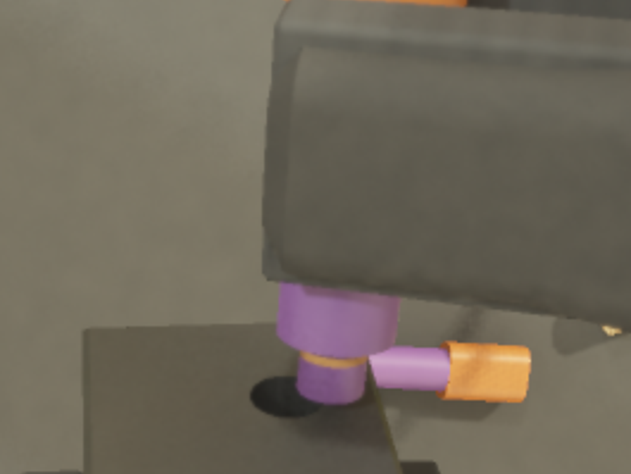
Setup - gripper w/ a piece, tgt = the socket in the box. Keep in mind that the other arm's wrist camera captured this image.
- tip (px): (329, 391)
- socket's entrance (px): (287, 396)
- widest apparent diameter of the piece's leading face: 67 px
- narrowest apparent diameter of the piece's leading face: 26 px
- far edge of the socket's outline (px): (289, 375)
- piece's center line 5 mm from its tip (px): (336, 332)
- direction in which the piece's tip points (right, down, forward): [-0.03, 0.88, 0.47]
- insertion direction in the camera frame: [0.02, 0.78, 0.62]
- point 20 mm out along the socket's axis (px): (302, 170)
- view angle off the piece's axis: 67°
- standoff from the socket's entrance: 0.12 cm
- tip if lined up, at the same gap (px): (288, 384)
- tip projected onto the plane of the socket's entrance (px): (328, 403)
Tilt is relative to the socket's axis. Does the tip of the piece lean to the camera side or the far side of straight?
It leans to the camera side, by 11°.
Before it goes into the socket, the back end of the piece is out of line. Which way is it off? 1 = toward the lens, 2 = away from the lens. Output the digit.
2
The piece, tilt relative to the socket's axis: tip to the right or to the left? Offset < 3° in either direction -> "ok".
ok
